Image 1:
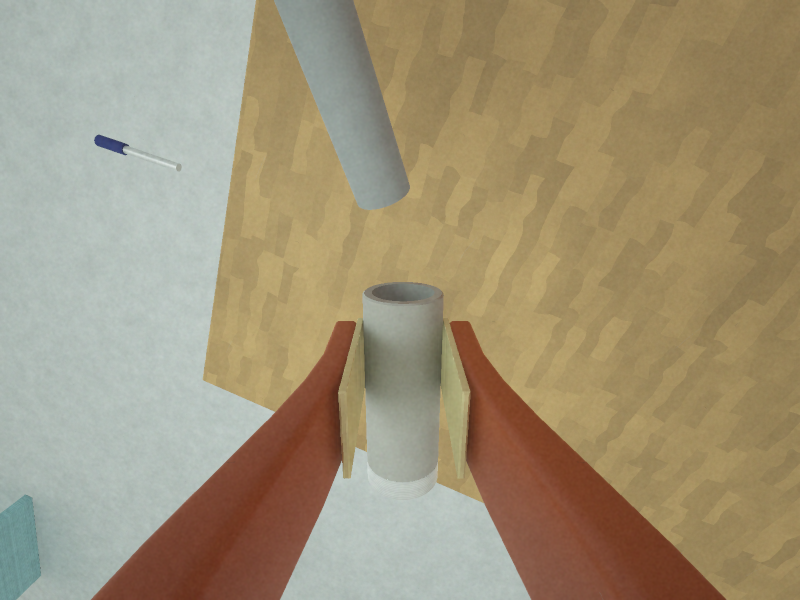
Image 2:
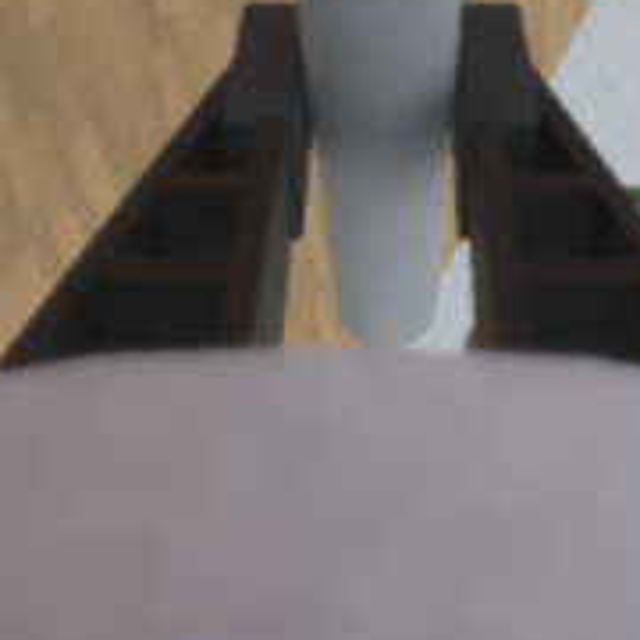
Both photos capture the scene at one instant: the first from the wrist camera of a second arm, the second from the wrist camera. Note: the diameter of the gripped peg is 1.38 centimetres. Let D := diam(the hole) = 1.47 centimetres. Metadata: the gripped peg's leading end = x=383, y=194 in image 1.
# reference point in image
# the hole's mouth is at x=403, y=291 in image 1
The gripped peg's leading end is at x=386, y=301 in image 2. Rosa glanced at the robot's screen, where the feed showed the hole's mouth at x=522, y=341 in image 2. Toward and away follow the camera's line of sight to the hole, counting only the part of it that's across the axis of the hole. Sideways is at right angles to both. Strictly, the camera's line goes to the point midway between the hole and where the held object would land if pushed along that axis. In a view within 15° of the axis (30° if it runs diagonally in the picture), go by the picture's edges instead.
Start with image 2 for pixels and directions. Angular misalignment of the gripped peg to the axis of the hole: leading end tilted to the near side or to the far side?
Far side
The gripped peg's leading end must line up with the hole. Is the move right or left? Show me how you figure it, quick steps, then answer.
Leading end at x=386, y=301, hole at x=522, y=341
Gap along the axis ≈ 21.6 mm
Pushed straight in, it lands at x=443, y=382
Its miss has a component of 88.7 px left
Scale that way ≈ 6.82 px/mm
Offset = 88.7 / 6.82 = 13.0 mm
Answer: Right
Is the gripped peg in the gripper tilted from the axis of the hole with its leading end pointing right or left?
Left
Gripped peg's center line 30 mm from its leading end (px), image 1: x=336, y=62
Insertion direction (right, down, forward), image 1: [0.00, 0.95, 0.30]
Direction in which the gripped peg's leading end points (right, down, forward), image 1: [0.29, 0.72, 0.63]
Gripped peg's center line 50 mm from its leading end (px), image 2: x=382, y=145
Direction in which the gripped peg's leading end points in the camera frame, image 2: [0.00, 0.48, 0.88]
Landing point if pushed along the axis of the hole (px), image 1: x=384, y=278
